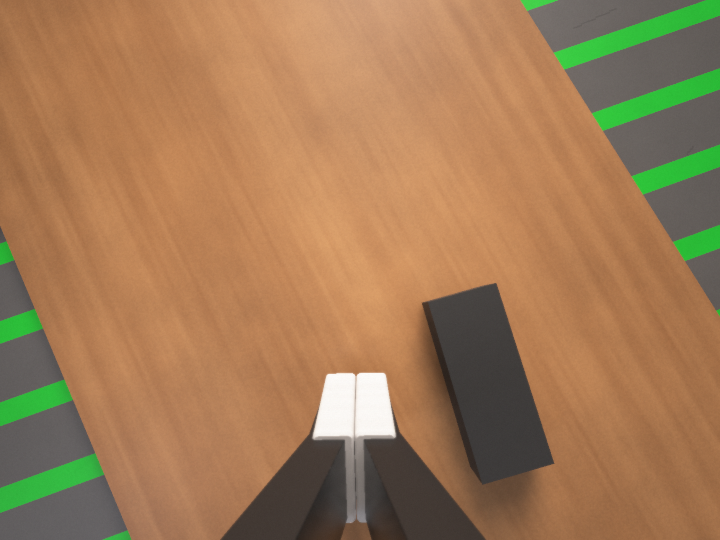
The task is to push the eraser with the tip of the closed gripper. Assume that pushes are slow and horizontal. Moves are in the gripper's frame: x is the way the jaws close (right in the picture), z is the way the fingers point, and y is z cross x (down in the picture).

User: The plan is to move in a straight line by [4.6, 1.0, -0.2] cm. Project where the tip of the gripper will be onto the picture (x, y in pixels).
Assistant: [503, 438]

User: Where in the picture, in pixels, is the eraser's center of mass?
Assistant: [482, 377]

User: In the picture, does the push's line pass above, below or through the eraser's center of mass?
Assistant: Below it

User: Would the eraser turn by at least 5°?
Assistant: Yes

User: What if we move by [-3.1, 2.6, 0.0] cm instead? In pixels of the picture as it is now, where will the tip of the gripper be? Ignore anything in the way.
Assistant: [263, 484]

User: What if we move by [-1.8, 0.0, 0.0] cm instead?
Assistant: [301, 408]

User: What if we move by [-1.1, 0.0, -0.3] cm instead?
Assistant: [322, 412]
